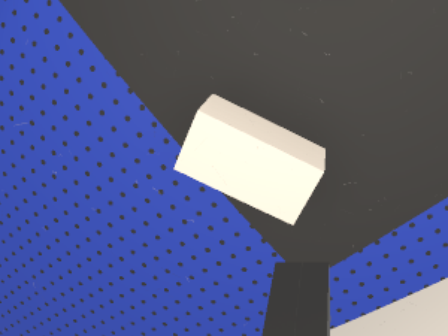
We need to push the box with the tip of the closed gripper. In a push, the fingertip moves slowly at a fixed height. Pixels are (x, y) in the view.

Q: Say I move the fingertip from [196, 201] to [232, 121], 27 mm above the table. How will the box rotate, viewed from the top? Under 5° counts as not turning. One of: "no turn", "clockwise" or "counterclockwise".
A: clockwise
